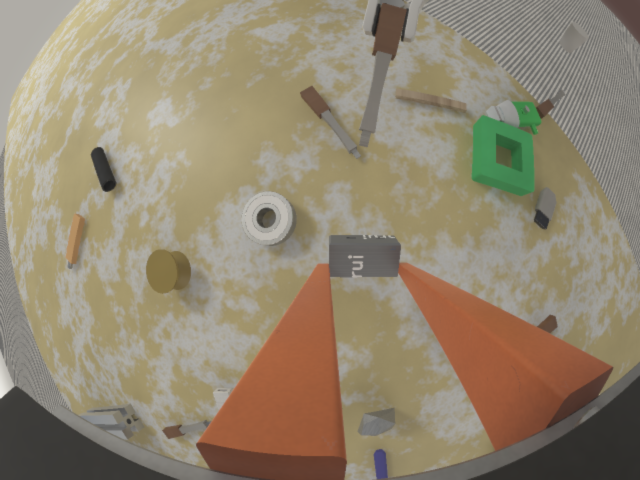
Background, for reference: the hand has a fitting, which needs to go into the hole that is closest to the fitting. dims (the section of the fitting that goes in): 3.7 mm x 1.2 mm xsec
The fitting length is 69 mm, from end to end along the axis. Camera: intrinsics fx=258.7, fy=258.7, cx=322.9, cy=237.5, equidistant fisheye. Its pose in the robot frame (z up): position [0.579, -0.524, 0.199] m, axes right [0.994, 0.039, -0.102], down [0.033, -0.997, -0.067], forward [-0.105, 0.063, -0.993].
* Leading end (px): x=363, y=146
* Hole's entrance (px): x=351, y=237
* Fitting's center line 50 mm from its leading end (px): x=386, y=41
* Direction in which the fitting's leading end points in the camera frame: [-0.21, 0.93, 0.31]
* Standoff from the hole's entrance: 40.3 mm
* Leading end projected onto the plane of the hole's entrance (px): x=360, y=238
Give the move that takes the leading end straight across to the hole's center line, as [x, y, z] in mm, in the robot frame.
[-4.1, 0.2, -0.6]
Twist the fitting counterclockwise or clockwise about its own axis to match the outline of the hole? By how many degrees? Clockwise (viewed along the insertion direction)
Unclear from this view: probably between 8 degrees clockwise and 43 degrees counterclockwise. A closer look or another angle would help.
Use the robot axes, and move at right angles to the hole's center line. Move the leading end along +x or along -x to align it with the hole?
-x
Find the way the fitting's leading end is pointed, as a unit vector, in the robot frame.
[-0.21, -0.91, -0.34]
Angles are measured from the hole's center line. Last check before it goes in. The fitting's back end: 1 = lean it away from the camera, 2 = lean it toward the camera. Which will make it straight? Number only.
2
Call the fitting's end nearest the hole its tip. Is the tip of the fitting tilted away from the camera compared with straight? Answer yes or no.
no
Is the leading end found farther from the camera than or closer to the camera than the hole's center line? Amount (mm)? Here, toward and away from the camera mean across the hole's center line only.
Closer, 0.5 mm
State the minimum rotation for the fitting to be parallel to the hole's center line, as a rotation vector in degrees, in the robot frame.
[2, -5, 11]
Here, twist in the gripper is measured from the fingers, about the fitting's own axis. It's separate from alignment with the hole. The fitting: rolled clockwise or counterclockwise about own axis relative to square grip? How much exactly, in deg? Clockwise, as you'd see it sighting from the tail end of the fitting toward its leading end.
Hard to tell from this view: probably between 6 degrees clockwise and 45 degrees counterclockwise. I'd look again from closer, or from another side.
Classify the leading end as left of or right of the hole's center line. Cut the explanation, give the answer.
Right
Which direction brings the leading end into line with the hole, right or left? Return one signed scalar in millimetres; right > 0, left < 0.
-4.1
